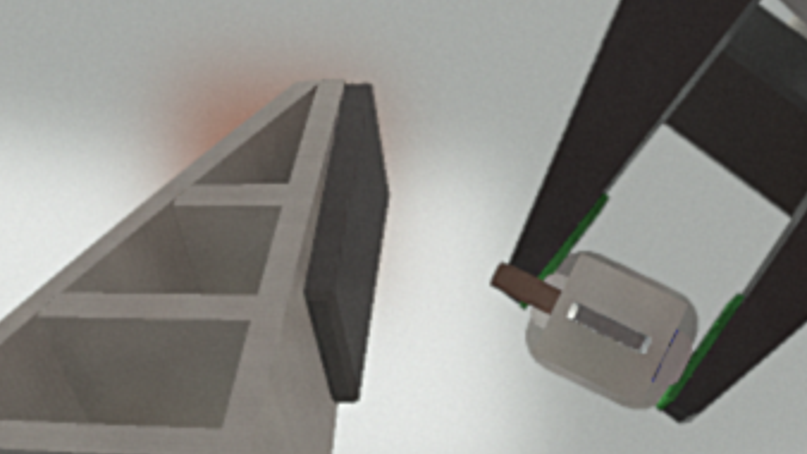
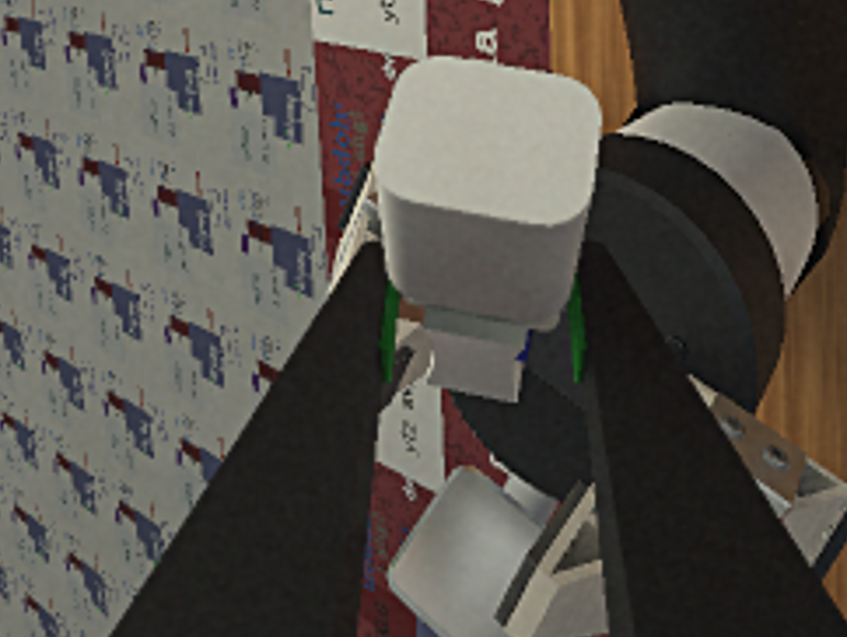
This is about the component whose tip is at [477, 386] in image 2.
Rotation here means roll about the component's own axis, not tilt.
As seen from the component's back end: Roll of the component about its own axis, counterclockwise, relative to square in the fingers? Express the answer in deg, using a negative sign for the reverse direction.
-11
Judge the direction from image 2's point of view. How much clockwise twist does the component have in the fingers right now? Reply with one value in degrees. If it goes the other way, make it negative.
11
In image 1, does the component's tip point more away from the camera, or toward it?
toward
